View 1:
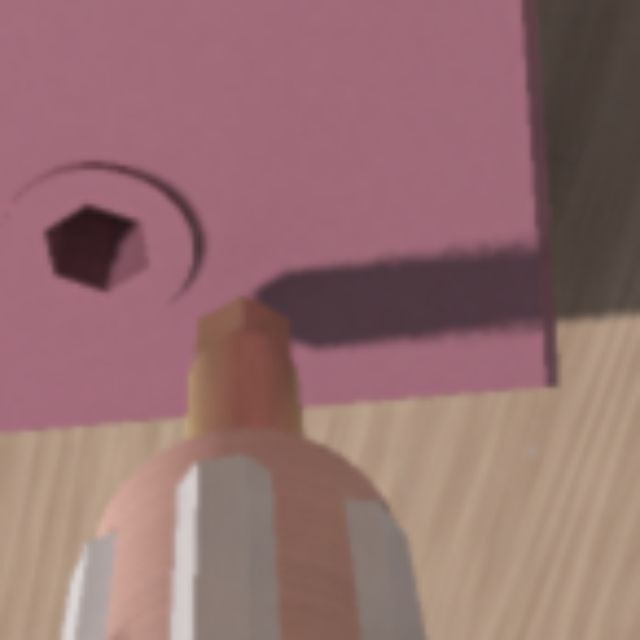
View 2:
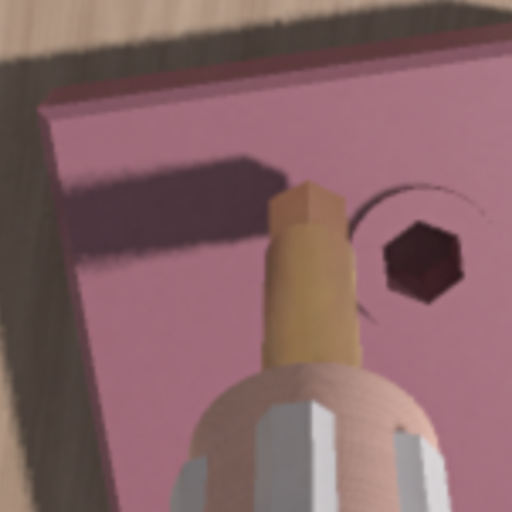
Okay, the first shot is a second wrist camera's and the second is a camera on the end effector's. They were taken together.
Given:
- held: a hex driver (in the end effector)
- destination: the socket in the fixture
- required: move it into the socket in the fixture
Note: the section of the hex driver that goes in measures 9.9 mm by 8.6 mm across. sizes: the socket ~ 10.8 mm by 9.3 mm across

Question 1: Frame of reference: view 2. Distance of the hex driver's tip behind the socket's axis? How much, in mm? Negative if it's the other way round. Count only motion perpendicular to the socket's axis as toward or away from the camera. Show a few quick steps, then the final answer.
View 2: tip at (308, 214), socket at (423, 262)
View 1: tip at (243, 341), socket at (97, 248)
Let g be the gap along the axis, d the offset away from view 2's camera, and s the offset to the right in view 2
s ≈ -11.3 mm
In view 2 it looks -10.2 mm out along the axis: 0.29 g + 0.95 d + 0.1 s = -10.2
In view 1 it looks 6.9 mm out along the axis: 0.61 g - 0.72 d + 0.33 s = 6.9
Solving: g = 4.5 mm, d = -10.9 mm
Final answer: -10.9

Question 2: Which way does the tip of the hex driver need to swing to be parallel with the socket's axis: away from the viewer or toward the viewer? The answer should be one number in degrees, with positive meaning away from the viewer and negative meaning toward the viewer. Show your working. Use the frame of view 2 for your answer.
If it were straight, the hex driver would be seen about 14° from end-on
It's seen about 31° from end-on
Its rear end leans 31 - 14 = 17° away from the viewer, so its tip points toward the viewer
Final answer: 17

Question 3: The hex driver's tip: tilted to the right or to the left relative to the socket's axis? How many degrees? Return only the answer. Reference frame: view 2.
right, 6 degrees

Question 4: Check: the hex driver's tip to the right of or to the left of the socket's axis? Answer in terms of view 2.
left
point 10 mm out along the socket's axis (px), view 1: (87, 315)
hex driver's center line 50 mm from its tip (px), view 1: (249, 615)
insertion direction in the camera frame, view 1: [0.03, -0.54, 0.84]
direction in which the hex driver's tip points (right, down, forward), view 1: [0.00, -0.27, 0.96]
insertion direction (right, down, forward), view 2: [-0.03, -0.25, 0.97]
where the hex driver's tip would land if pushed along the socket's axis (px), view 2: (306, 205)
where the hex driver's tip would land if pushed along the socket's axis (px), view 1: (244, 310)
